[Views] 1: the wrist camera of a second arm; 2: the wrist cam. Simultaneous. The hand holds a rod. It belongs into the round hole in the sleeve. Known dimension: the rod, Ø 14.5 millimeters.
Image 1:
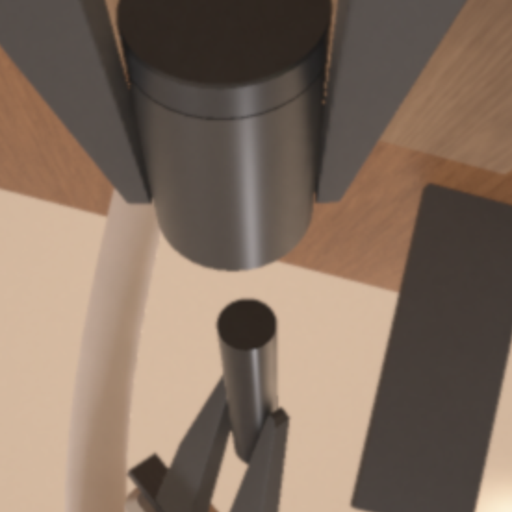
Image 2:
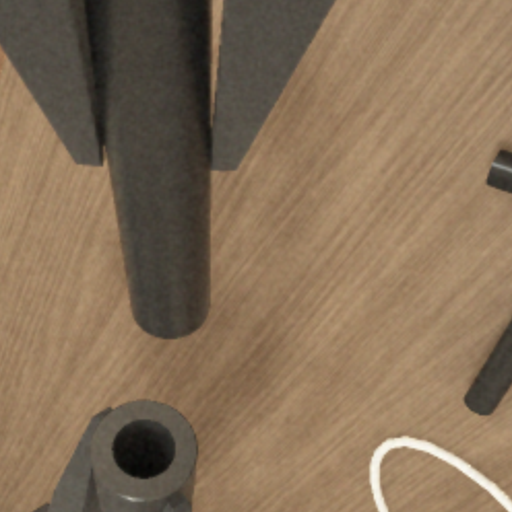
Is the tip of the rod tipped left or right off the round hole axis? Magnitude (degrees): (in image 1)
left, 1.0°

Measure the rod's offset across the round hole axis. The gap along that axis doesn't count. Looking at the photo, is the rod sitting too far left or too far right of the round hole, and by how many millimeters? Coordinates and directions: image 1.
Too far right, 1 mm

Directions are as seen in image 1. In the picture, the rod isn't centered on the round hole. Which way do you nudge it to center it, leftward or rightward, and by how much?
Leftward, 1 mm

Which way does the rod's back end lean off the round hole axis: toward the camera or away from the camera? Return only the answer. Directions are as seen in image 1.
toward

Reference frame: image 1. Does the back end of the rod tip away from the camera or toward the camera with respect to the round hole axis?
toward

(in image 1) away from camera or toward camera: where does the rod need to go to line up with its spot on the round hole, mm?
toward camera, 8 mm

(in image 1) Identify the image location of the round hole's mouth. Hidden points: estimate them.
(234, 205)

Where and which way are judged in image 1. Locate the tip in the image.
(246, 323)

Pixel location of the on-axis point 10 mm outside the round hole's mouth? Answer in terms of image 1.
(236, 239)

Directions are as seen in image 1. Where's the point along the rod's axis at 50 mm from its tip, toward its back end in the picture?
(253, 409)

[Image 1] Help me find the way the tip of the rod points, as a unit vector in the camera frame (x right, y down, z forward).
[-0.06, -0.48, -0.87]

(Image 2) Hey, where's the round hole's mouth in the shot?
(143, 448)

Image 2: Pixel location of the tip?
(170, 304)

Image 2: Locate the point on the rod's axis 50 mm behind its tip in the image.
(155, 111)

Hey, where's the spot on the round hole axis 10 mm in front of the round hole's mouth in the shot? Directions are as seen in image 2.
(143, 432)

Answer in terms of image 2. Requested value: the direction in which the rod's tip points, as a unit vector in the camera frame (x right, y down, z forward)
[0.04, 0.45, 0.89]

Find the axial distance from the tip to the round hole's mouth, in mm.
58 mm

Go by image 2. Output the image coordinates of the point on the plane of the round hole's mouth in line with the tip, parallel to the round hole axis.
(168, 426)

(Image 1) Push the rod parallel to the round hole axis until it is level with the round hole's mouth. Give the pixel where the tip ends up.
(240, 166)

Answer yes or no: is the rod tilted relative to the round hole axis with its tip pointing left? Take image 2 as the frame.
no
